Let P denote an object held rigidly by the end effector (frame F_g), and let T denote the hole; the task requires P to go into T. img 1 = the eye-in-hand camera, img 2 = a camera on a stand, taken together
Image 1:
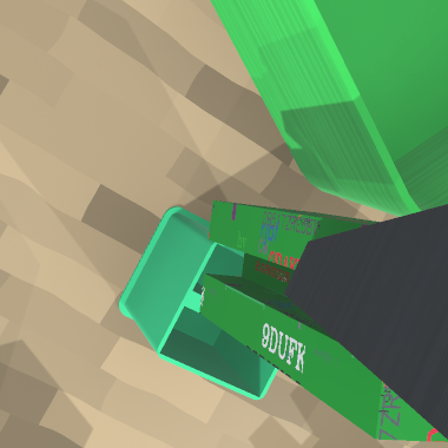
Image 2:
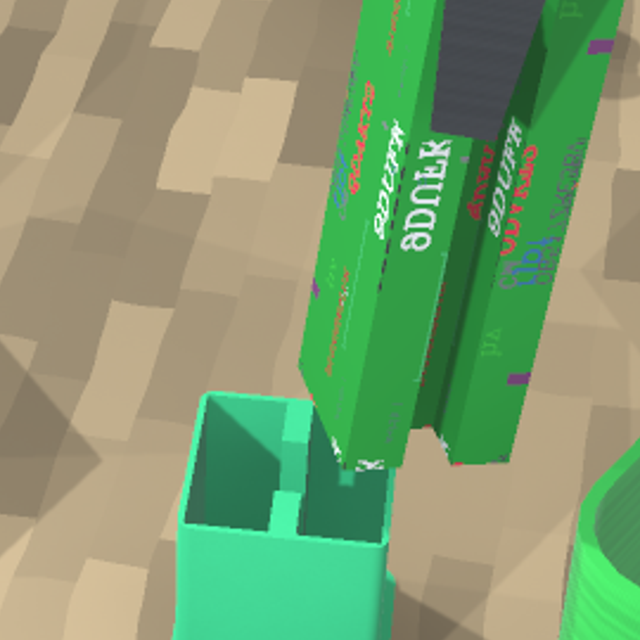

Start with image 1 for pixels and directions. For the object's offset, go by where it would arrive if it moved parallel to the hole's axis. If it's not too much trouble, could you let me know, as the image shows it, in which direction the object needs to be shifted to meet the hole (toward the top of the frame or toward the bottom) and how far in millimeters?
Toward the bottom of the frame, 19.8 mm

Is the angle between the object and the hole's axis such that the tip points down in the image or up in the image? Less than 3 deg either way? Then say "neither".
down

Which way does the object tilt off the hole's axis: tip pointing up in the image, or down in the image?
down

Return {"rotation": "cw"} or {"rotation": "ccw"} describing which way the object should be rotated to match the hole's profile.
{"rotation": "cw"}

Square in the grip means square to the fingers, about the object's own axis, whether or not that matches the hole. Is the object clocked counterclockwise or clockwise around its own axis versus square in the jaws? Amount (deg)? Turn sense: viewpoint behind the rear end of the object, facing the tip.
20 deg counterclockwise
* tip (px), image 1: [259, 261]
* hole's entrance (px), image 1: [238, 322]
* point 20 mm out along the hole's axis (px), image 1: [266, 347]
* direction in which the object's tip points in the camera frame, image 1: [-0.23, 0.00, 0.97]
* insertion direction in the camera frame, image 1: [-0.26, -0.12, 0.96]
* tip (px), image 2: [401, 413]
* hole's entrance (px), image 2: [291, 466]
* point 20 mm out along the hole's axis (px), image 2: [296, 382]
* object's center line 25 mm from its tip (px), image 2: [425, 298]
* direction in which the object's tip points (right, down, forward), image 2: [-0.09, 0.81, 0.59]
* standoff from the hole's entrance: 8.6 mm
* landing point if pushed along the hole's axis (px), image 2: [397, 449]
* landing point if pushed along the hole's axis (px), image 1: [247, 254]
